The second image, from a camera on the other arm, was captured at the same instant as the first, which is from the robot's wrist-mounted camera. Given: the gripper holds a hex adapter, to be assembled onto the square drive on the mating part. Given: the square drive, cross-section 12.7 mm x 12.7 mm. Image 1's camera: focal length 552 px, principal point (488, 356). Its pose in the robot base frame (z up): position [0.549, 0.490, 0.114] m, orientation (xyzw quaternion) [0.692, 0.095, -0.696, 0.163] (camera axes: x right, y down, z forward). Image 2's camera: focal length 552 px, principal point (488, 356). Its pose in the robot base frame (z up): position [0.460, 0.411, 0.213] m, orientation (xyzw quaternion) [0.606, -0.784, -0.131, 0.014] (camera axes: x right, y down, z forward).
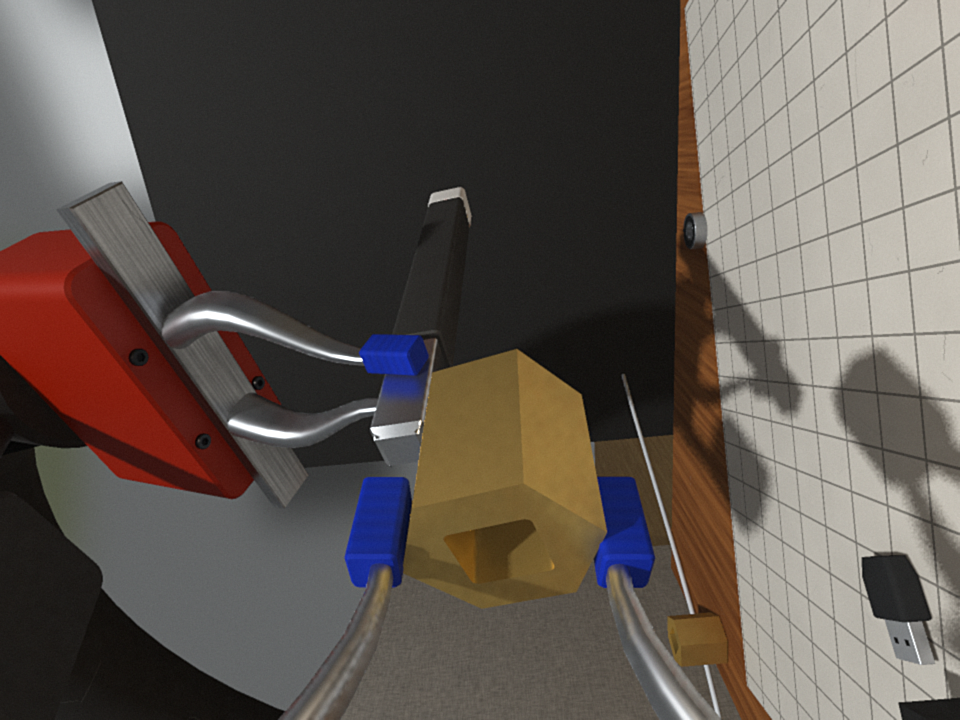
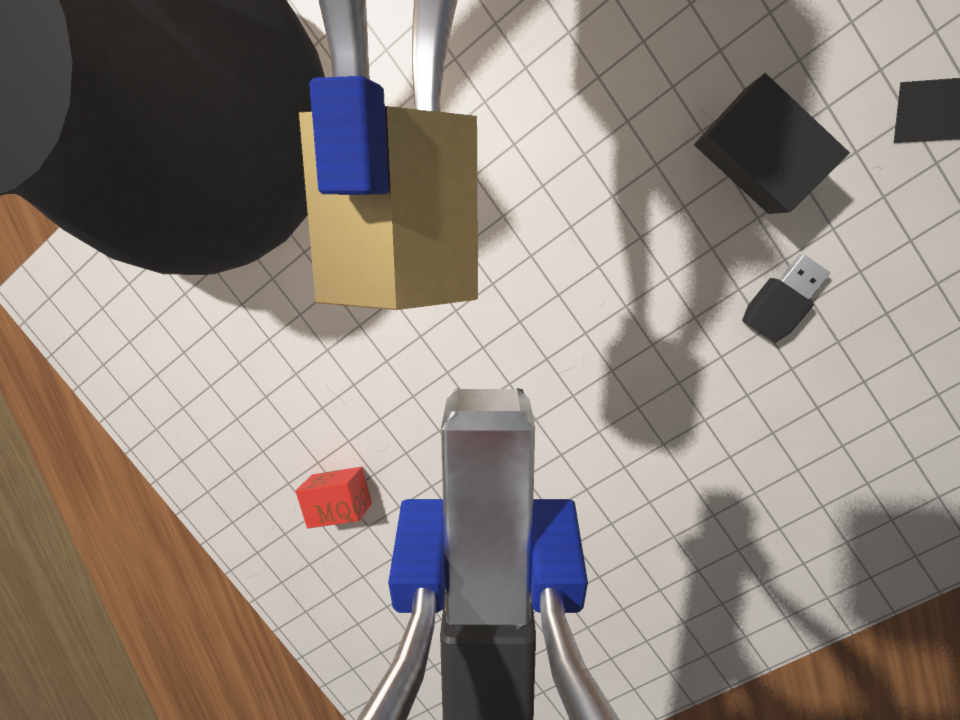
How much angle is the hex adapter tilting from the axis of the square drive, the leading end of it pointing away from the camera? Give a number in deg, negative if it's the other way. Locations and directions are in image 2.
-1
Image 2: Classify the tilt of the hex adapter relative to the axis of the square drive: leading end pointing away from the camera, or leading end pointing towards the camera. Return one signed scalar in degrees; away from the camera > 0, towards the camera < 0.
-1
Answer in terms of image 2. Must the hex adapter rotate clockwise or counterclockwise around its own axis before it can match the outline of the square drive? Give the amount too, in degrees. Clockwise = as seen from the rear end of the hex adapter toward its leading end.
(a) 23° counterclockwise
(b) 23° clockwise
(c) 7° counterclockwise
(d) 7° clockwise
d
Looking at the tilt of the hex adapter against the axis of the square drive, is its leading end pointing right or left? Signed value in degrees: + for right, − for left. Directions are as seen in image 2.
0
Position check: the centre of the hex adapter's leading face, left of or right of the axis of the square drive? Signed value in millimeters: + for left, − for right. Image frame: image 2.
13.6
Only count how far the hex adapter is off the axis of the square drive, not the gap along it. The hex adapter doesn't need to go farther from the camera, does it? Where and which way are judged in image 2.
No, it doesn't.
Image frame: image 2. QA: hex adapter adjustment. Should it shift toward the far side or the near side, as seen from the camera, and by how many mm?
Near side, 27.3 mm
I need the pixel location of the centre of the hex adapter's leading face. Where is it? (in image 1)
(499, 414)
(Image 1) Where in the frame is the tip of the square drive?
(402, 450)
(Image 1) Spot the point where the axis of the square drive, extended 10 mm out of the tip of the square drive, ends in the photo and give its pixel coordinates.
(396, 485)
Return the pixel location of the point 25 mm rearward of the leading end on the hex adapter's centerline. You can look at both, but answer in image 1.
(500, 528)
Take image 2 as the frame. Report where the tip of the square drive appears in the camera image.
(488, 399)
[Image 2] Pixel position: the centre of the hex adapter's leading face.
(399, 294)
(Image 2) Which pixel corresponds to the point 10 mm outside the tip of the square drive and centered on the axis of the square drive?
(488, 331)
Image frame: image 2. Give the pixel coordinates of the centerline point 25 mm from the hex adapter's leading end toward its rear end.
(393, 148)
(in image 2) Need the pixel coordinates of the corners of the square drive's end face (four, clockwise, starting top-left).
(453, 387), (522, 387), (527, 413), (448, 413)
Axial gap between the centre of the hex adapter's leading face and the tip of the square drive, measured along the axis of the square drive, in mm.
10.5 mm
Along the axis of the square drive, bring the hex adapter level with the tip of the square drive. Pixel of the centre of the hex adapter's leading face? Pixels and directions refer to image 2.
(402, 349)
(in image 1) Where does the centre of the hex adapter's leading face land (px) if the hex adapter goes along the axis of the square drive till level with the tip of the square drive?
(499, 378)
